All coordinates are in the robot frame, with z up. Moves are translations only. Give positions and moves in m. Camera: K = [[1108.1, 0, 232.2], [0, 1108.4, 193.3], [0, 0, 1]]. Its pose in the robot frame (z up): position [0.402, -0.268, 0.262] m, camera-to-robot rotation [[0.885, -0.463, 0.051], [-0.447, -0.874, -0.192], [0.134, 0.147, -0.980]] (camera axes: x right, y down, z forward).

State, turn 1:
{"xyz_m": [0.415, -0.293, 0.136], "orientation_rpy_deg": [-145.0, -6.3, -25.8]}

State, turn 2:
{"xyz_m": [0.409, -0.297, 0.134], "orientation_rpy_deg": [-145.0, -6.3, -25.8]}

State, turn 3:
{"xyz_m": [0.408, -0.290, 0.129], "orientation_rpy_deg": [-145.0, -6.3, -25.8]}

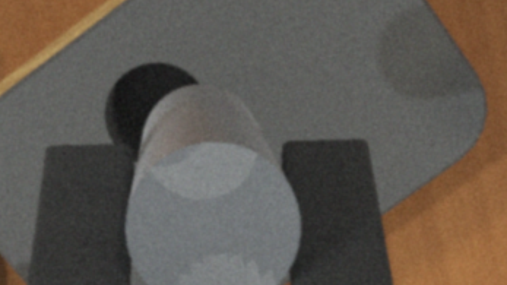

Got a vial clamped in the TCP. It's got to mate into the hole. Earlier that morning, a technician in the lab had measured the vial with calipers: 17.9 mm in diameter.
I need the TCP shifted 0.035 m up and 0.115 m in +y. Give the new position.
[0.408, -0.175, 0.164]
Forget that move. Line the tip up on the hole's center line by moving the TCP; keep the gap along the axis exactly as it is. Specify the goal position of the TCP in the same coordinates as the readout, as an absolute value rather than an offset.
[0.399, -0.289, 0.128]
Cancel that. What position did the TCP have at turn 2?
[0.409, -0.297, 0.134]
